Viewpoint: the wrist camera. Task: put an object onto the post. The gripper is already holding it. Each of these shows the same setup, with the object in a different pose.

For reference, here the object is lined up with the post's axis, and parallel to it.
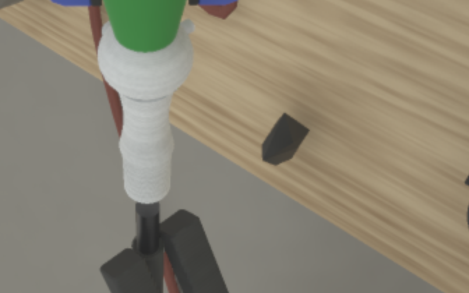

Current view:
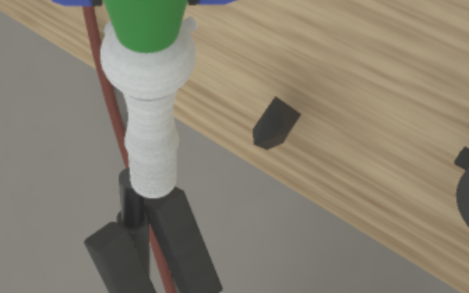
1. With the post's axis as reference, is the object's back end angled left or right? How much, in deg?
Left, 1°
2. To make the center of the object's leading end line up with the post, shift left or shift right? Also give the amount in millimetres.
Left, 5 mm
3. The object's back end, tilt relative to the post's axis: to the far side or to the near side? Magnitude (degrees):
Near side, 2°
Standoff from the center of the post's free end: 6 mm

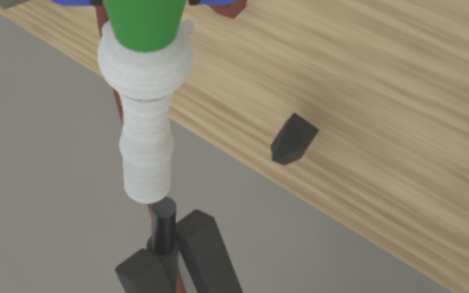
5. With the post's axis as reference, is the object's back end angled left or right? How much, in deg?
0°
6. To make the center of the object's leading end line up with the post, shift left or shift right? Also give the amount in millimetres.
Right, 4 mm
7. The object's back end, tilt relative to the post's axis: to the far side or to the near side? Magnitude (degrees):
0°
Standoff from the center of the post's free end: 10 mm
